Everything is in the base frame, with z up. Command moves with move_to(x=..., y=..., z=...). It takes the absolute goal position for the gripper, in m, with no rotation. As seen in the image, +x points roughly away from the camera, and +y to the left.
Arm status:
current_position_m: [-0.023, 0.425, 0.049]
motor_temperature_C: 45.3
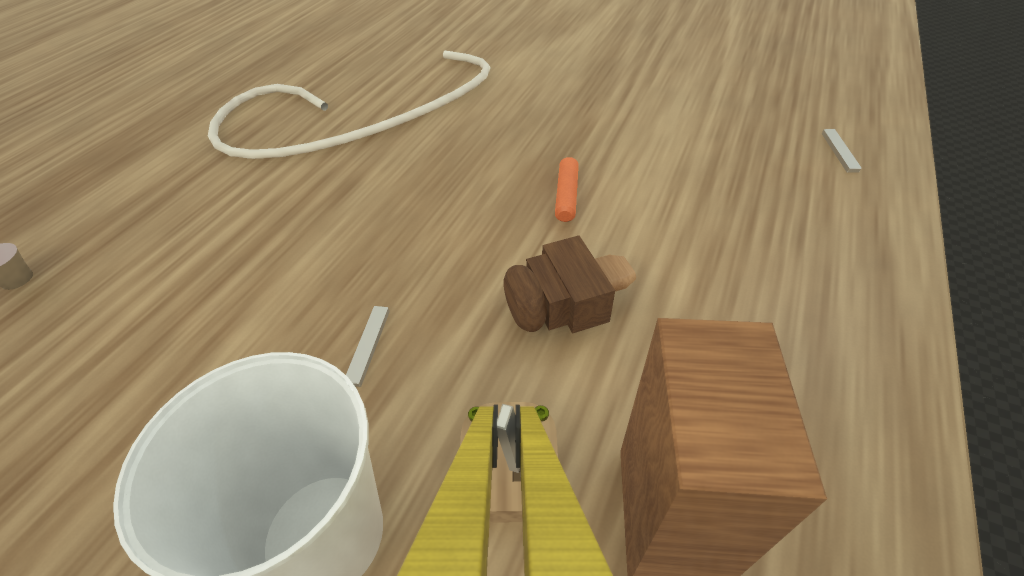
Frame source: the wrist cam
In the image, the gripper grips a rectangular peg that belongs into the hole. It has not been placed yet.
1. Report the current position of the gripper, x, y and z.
[-0.023, 0.425, 0.049]
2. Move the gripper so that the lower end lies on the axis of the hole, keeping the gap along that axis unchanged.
move_to(x=-0.023, y=0.425, z=0.049)
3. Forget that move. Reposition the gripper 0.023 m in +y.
move_to(x=-0.023, y=0.448, z=0.049)
